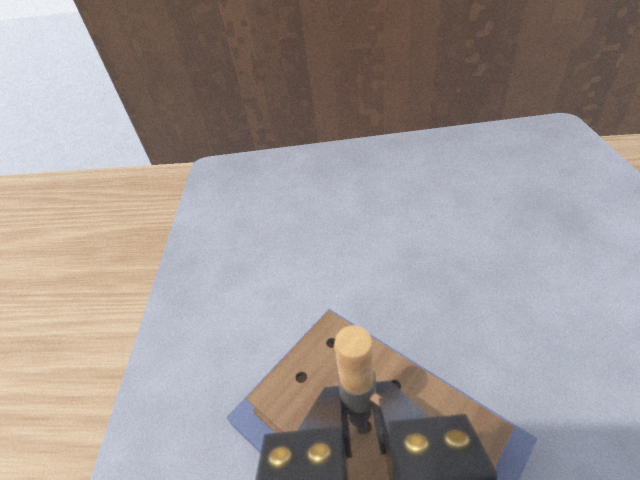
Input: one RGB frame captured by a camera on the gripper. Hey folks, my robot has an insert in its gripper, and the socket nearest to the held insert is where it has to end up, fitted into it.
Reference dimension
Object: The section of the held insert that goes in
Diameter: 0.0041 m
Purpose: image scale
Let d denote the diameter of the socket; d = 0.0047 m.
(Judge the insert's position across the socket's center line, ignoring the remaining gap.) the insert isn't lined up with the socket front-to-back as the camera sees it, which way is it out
forward, toward the camera
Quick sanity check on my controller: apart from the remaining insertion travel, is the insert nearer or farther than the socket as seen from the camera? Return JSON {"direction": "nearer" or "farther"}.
{"direction": "nearer"}
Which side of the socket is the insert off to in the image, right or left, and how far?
Left, 1.3 mm
